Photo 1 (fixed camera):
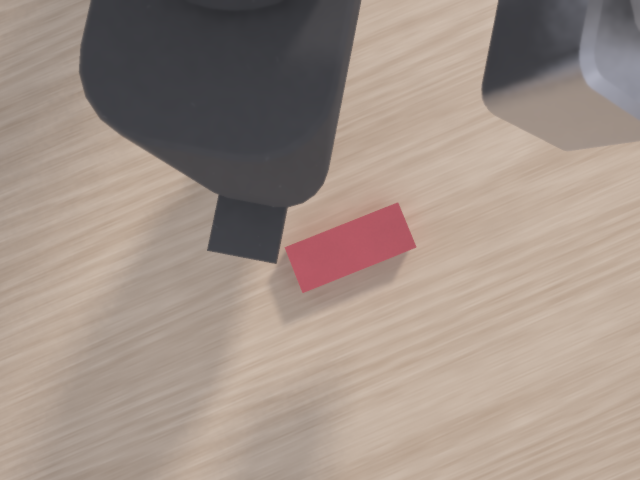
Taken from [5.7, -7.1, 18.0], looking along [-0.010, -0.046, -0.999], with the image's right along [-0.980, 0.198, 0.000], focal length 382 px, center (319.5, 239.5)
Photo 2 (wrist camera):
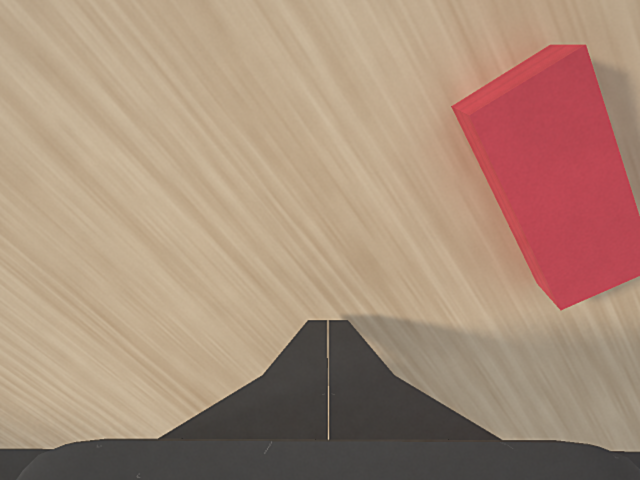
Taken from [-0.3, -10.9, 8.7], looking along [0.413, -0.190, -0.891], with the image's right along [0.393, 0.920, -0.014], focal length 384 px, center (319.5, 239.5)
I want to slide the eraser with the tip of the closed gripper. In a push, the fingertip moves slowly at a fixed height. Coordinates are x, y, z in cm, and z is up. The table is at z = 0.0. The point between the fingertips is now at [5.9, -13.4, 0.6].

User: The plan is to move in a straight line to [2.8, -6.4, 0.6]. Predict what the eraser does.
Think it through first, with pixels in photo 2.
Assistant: The push goes from [327, 325] to [593, 109].
In photo 2, it goes mostly right.
The center of mass is at [556, 189].
The push's line passes above the center of mass.
Pushing right, above the center of mass, turns it clockwise.
Answer: It slides, and turns clockwise by about 50° (seen from above).
